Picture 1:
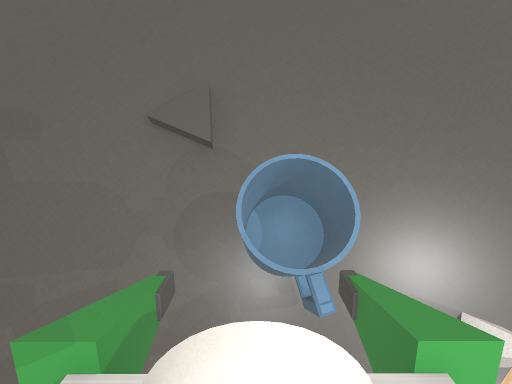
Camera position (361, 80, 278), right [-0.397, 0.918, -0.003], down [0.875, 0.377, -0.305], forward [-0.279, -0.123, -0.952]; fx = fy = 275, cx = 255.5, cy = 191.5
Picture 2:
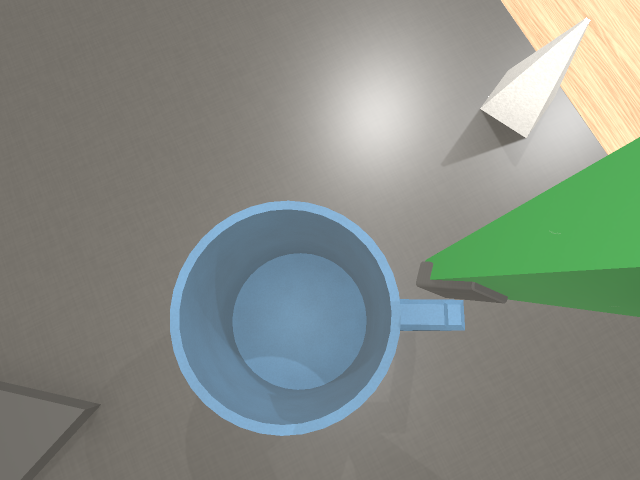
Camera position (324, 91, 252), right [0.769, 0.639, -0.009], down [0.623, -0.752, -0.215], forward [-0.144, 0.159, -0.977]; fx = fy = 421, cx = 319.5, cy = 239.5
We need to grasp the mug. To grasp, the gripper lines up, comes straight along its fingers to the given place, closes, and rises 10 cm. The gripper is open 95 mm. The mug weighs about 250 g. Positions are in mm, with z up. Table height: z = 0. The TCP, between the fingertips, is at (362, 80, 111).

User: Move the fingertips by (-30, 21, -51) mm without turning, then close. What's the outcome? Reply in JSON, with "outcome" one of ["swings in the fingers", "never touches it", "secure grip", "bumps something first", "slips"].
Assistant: {"outcome": "secure grip"}

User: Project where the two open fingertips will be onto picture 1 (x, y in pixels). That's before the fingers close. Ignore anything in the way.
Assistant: (235, 255) and (357, 254)
